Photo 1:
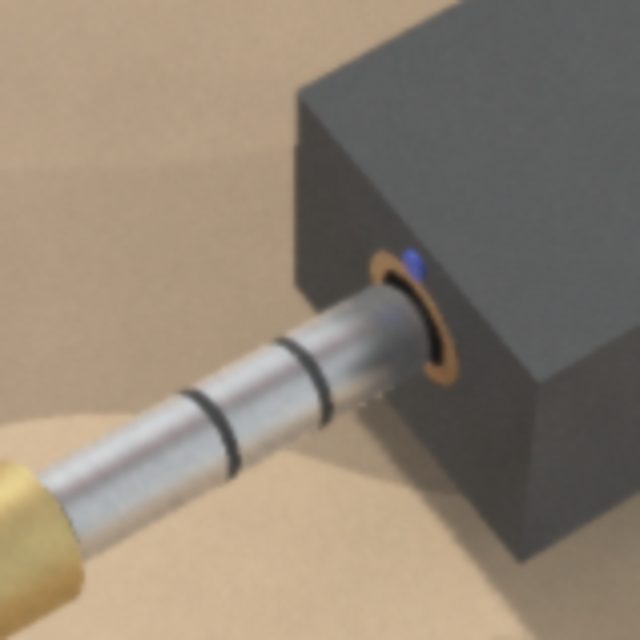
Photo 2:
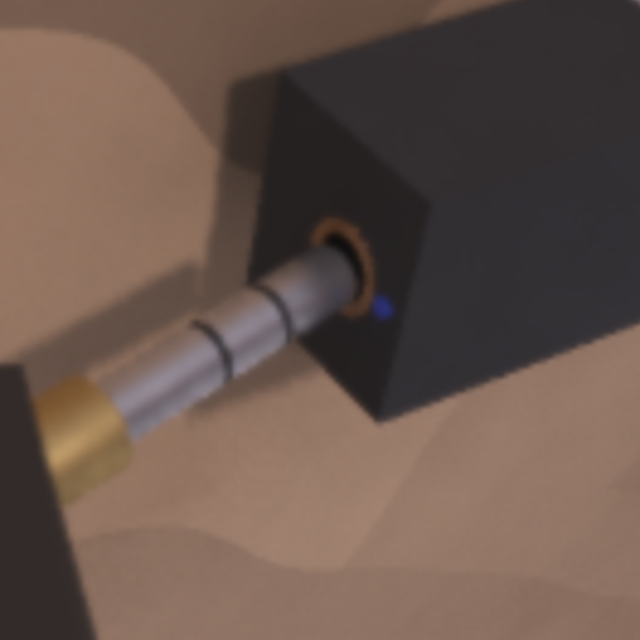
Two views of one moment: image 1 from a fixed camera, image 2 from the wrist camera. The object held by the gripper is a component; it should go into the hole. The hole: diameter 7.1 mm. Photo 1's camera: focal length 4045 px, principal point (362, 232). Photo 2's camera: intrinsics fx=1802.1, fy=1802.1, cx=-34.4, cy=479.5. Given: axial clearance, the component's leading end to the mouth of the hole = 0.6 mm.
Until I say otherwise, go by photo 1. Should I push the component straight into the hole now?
Not yet. Swing the component's back end 11.5° farther from the camera, pivoting on its tip. Then guide it straight in.
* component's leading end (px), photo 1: (407, 322)
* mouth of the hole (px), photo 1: (414, 318)
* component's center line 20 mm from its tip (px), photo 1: (164, 458)
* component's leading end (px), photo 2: (337, 270)
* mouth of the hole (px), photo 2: (342, 267)
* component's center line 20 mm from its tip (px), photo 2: (180, 370)
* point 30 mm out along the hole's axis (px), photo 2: (66, 364)
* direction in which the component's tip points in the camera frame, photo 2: [0.79, -0.49, 0.38]
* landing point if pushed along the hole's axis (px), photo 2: (343, 269)
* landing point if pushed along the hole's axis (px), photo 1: (415, 318)
